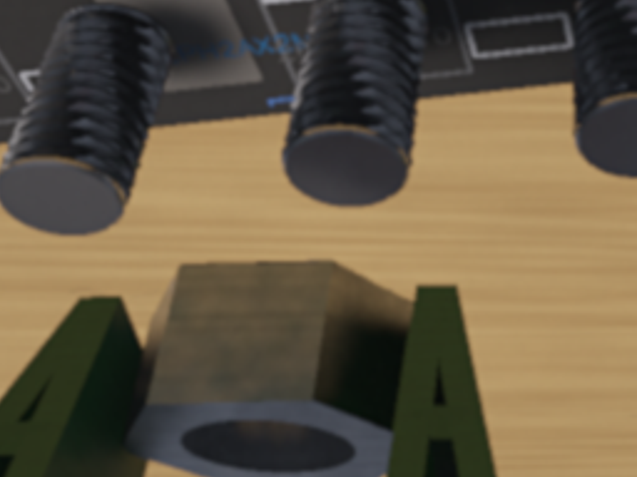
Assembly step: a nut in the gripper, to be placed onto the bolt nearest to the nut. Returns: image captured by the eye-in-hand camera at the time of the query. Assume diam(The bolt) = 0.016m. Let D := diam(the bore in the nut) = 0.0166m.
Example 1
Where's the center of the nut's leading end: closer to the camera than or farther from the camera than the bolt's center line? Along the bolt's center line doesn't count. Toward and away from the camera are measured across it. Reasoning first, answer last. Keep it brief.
Leading end at [292, 313], bolt at [345, 172]
Gap along the axis ≈ 24.6 mm
Pushed straight on, it lands at [325, 130]
Its miss has a component of 38.9 px closer to the camera
Scale that way ≈ 5.24 px/mm
Offset = 38.9 / 5.24 = 7.4 mm
Final answer: Closer
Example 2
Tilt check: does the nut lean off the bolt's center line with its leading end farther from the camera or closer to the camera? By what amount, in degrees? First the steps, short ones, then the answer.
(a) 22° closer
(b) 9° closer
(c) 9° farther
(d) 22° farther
Leading end at [292, 313]
10 mm back along its center line: [275, 410]
If it were straight, that would be at [276, 403]
The difference has a component of 8.2 px farther from the camera
At about 5.02 px/mm, that's 8.2 / 5.02 = 1.6 mm
Its tail end leans asin(1.6 / 10) = 9° that way, so its leading end points closer to the camera
Final answer: b
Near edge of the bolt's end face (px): [352, 134]
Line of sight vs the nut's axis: 68°
